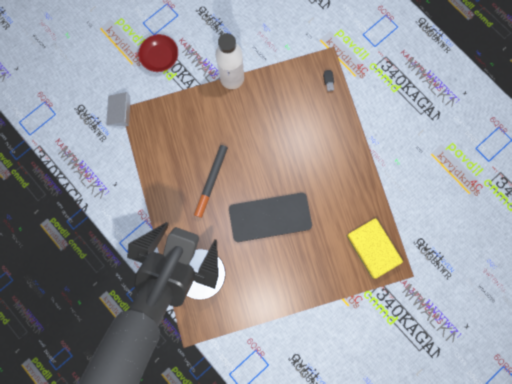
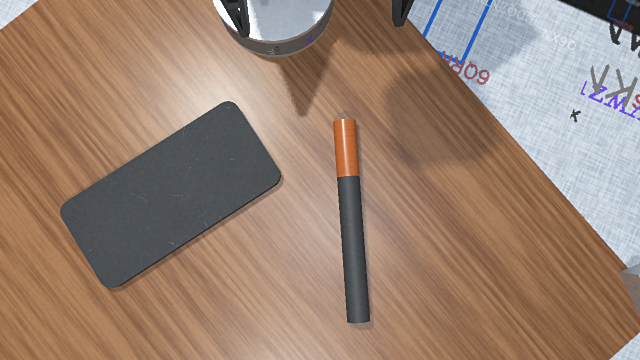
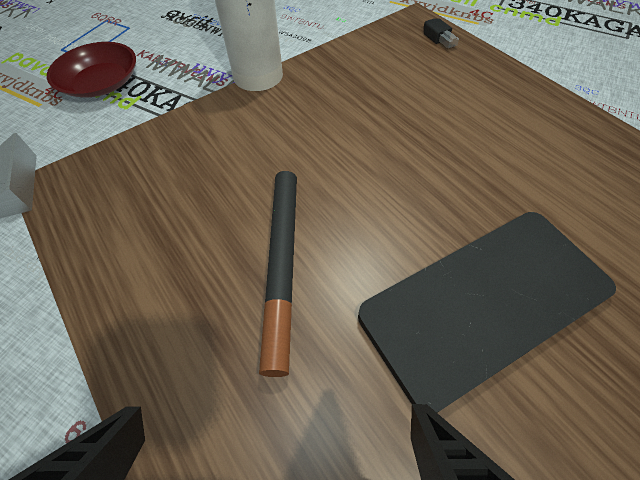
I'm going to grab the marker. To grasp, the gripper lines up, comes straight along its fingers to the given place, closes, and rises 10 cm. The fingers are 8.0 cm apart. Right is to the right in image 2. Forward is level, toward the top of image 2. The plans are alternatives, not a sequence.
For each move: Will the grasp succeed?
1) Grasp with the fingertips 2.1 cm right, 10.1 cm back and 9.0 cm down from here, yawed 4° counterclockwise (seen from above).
Yes
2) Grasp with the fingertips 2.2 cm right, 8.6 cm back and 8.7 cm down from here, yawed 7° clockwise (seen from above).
Yes
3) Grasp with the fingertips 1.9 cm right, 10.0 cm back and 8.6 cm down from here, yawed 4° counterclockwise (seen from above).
Yes
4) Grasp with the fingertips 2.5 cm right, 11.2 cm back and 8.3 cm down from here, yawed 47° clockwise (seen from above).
No
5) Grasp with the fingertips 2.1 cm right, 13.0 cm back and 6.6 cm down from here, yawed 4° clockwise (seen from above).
No
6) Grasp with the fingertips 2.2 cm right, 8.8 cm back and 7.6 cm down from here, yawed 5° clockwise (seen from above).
No
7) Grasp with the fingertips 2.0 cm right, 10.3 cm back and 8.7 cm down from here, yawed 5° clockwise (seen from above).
Yes
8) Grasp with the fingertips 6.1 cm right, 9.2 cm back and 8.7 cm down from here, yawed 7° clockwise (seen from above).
No
